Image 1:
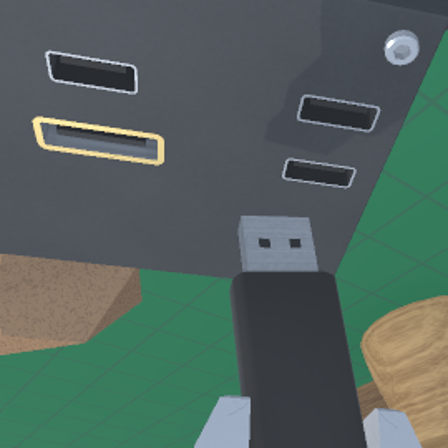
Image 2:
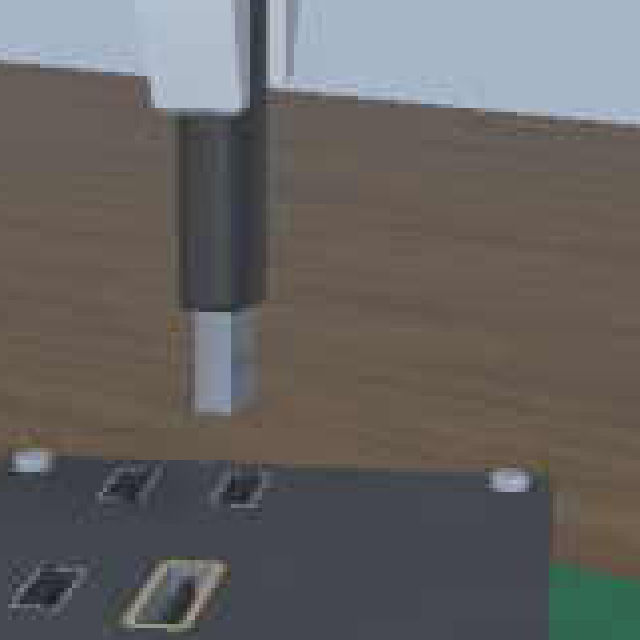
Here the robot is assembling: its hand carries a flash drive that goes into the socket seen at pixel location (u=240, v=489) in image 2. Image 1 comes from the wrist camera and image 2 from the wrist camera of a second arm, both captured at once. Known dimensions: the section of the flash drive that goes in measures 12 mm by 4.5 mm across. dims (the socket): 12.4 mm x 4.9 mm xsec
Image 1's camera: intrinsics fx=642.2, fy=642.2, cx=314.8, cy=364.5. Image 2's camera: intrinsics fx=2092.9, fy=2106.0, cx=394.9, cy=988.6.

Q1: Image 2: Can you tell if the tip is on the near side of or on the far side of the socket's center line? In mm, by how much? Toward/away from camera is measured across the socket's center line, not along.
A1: Near side, 8.1 mm

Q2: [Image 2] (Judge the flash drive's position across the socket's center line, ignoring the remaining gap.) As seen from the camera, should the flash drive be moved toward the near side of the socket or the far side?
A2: far

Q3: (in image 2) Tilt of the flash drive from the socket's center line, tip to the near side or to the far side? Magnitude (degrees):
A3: Near side, 8°

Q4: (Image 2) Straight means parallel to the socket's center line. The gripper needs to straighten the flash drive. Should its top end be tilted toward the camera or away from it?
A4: toward

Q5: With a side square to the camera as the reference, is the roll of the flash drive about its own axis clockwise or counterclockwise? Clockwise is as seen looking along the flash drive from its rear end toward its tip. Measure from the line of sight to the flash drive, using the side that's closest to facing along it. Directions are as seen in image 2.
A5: Clockwise
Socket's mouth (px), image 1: (318, 173)
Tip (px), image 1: (273, 223)
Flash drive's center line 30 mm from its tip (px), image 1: (297, 381)
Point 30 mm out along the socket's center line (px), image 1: (320, 315)
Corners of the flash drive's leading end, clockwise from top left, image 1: (241, 214), (309, 216), (303, 231), (237, 230)
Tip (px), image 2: (224, 408)
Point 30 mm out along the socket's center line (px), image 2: (231, 245)
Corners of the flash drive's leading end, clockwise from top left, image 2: (194, 414), (218, 402), (253, 404), (231, 415)
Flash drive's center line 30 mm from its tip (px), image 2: (223, 143)
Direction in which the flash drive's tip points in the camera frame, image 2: [-0.03, 0.92, 0.38]
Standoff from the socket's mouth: 12.5 mm
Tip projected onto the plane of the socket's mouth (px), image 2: (228, 509)
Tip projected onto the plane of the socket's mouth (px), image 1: (274, 167)

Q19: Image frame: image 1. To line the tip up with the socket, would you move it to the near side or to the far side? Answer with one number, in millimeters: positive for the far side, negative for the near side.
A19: 1.4

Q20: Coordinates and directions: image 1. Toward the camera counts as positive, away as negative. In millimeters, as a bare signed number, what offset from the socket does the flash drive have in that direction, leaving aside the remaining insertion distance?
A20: 1.4
